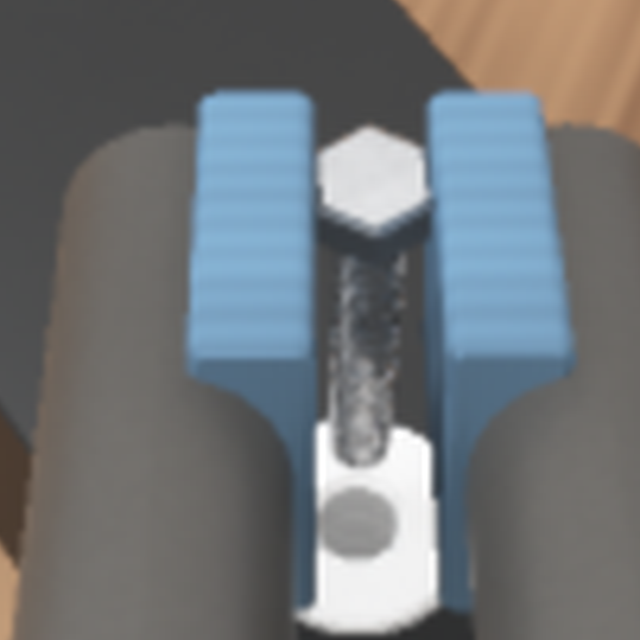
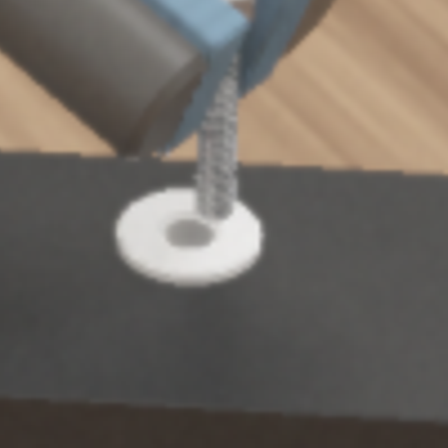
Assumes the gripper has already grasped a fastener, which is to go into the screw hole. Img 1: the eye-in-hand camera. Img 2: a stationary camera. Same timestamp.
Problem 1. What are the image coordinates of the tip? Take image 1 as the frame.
(358, 445)
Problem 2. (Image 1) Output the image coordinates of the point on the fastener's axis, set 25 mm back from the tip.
(371, 206)
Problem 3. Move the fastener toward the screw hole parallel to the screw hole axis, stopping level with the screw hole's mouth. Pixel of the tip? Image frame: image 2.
(213, 241)
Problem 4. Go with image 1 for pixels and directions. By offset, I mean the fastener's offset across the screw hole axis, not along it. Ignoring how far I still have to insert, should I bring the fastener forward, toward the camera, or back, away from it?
I should bring it forward.
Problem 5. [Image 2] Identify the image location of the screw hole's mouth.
(189, 229)
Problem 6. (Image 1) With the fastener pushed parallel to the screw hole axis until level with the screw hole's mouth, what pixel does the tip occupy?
(357, 475)
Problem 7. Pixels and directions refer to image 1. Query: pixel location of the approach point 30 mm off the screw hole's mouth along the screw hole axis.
(367, 239)
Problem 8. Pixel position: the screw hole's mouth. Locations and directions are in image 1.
(357, 518)
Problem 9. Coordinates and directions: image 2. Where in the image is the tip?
(214, 211)
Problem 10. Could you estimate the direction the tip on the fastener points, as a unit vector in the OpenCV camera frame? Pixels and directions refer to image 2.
[-0.01, 0.84, 0.54]
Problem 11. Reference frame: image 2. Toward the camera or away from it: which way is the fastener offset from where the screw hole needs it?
Toward
